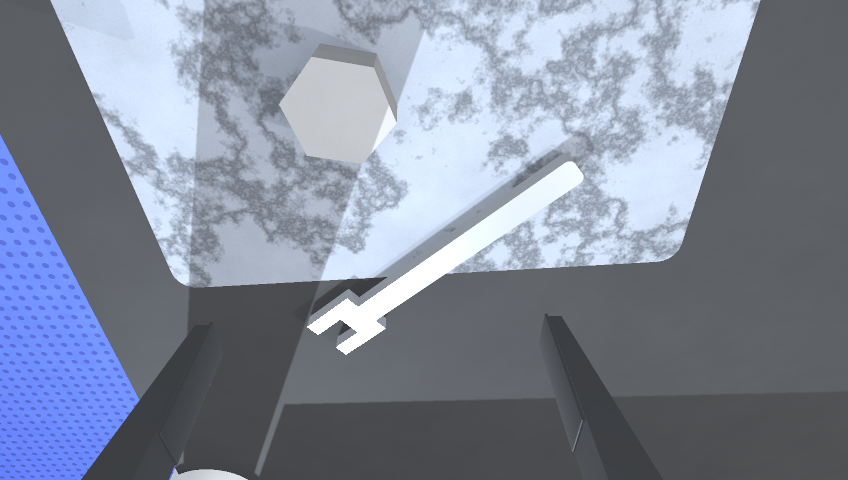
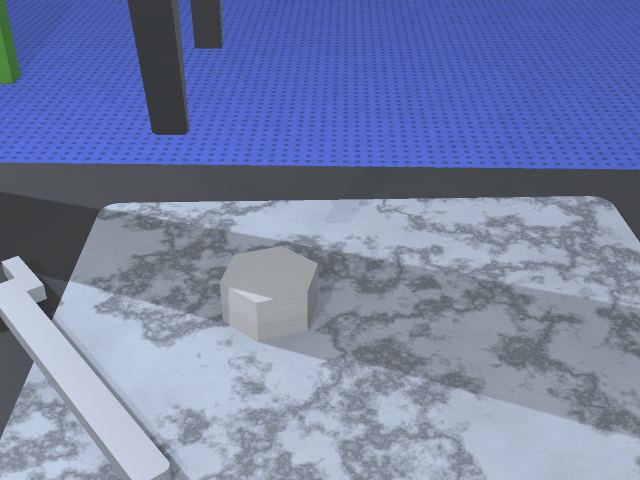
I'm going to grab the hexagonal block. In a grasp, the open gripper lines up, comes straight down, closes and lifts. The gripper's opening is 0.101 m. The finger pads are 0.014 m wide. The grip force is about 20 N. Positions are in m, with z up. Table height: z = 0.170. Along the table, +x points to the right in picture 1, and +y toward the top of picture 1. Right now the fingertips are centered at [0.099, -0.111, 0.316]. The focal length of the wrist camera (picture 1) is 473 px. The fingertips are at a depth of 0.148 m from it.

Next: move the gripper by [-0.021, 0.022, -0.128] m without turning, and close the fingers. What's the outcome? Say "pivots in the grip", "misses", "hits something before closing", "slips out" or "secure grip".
secure grip

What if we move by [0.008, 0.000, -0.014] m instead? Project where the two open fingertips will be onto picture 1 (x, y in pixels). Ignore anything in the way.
[255, 305] and [553, 298]

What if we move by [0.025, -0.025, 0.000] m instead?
[308, 387] and [601, 378]

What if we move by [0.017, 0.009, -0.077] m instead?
[311, 191] and [542, 187]

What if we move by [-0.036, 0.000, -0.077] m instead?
[192, 211] and [421, 207]
